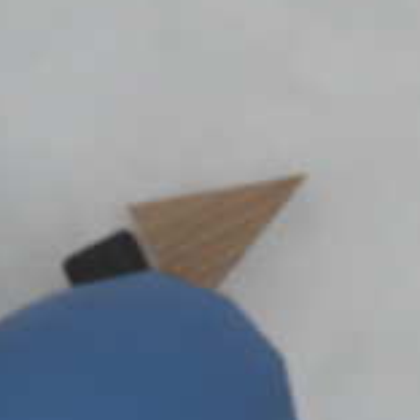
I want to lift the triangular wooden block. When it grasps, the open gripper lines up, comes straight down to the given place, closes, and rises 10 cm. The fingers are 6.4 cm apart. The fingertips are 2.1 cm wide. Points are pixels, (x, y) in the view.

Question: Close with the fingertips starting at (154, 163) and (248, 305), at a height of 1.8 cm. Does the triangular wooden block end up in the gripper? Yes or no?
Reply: Yes
